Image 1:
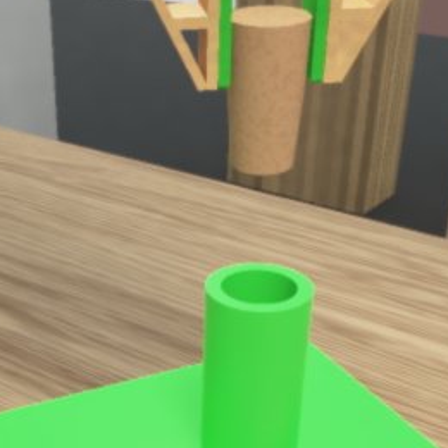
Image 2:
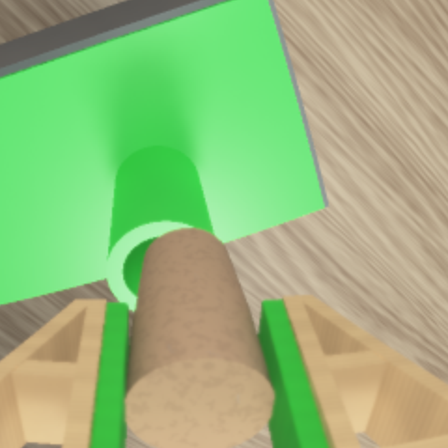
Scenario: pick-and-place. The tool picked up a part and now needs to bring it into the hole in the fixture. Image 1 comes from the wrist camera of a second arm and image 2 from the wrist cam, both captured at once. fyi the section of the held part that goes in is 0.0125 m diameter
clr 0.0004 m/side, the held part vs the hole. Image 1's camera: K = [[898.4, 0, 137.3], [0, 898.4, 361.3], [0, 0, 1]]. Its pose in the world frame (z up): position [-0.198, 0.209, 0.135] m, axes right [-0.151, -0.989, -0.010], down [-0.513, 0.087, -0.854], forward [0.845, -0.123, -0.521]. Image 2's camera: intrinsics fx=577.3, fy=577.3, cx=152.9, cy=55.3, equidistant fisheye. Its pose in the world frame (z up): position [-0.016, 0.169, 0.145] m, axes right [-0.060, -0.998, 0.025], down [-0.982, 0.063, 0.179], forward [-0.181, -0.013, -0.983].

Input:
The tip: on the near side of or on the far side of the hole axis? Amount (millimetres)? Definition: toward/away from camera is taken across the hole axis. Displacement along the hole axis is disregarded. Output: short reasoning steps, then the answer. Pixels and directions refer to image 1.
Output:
Image 1: tip at (261, 162), hole at (259, 286)
Image 2: tip at (186, 264), hole at (164, 271)
Let g be the gap along the axis, d the offset away from image 1's camera, and s the offset to the right in image 1
s ≈ -0.9 mm
In image 1 it looks 21.2 mm out along the axis: 0.9 g + 0.44 d = 21.2
In image 2 it looks -0.7 mm out along the axis: 0.53 g - 0.81 d + 0.26 s = -0.7
Solving: g = 17.6 mm, d = 12.1 mm
Final answer: 12.1 mm to the far side

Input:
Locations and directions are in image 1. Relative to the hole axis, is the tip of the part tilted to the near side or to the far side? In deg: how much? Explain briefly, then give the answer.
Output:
If it were straight, the part would be seen about 71° from end-on
It's seen about 68° from end-on
Its back end leans 71 - 68 = 3° to the near side, so its tip points to the far side
Final answer: 3° to the far side
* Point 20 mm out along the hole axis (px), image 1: (266, 173)
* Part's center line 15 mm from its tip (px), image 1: (266, 75)
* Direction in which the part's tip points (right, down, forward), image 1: [0.03, 0.83, 0.56]
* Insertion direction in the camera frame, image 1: [0.01, 0.85, 0.52]
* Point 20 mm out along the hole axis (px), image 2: (170, 351)
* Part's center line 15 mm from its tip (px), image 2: (193, 344)
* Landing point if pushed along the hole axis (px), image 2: (177, 204)
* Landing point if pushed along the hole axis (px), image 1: (255, 256)

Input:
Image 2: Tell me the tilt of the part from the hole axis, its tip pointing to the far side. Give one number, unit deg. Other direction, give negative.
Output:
-3
